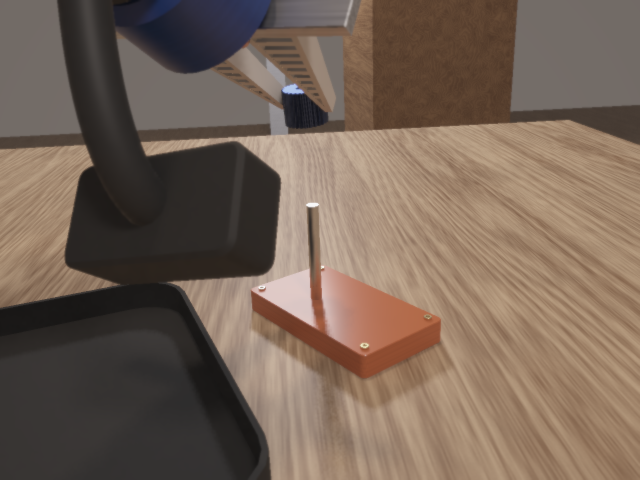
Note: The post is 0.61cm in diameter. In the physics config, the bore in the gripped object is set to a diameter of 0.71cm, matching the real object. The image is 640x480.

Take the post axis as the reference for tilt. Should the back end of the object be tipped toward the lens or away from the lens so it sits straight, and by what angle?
Away from the lens, 6°
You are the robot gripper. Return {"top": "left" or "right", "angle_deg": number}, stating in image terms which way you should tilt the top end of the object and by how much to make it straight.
{"top": "right", "angle_deg": 4}
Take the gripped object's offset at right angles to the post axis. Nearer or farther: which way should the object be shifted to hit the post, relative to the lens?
Farther
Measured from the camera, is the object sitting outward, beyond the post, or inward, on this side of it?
Inward
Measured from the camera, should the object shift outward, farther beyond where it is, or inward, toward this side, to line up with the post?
Outward
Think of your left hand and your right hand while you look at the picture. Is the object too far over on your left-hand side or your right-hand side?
It's too far over on the left-hand side.
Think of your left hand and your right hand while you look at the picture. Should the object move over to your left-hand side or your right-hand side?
It should move over to the right-hand side.
